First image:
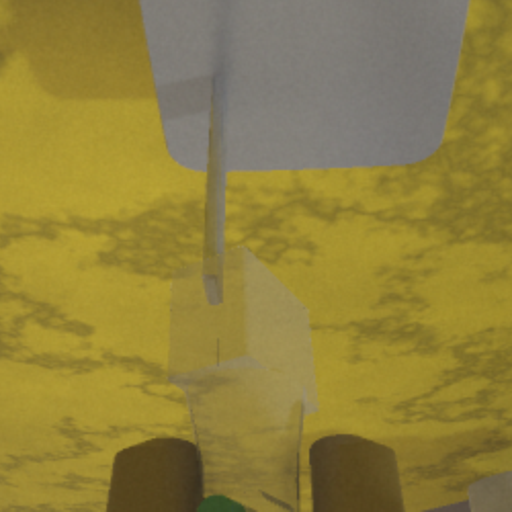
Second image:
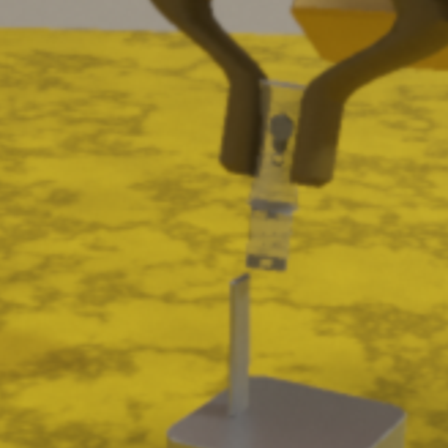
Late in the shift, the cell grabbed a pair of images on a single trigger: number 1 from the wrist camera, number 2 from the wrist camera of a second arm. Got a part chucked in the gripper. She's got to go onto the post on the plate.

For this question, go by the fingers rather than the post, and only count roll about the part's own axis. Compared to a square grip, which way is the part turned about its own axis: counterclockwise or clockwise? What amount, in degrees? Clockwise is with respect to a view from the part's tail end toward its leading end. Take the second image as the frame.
counterclockwise, 27°
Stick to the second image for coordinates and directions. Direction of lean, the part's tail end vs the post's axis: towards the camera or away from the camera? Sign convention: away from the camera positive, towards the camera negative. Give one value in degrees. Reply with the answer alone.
5
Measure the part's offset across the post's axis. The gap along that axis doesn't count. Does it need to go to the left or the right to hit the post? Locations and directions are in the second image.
left
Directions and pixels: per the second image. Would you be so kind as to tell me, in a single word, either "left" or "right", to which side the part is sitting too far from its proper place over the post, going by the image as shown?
right
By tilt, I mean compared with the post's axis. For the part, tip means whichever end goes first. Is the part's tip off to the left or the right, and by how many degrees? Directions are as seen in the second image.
The left, 5°
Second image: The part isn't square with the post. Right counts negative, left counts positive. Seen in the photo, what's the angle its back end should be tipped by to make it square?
5°
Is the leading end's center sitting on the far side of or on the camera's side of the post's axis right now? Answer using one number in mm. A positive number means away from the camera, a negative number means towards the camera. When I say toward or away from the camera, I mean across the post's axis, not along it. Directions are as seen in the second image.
3
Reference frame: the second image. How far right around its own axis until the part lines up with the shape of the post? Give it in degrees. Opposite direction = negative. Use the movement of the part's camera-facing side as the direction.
-27
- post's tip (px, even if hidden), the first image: (212, 292)
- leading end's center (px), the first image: (242, 291)
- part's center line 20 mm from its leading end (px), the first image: (249, 471)
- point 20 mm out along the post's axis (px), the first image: (209, 466)
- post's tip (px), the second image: (240, 277)
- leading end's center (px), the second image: (266, 262)
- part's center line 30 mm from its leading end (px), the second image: (281, 123)
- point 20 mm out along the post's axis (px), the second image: (241, 185)
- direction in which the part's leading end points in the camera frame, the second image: [-0.14, 0.95, 0.27]
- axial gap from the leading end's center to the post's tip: 3 mm
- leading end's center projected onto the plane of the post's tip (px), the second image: (266, 274)
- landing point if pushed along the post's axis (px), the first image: (242, 270)
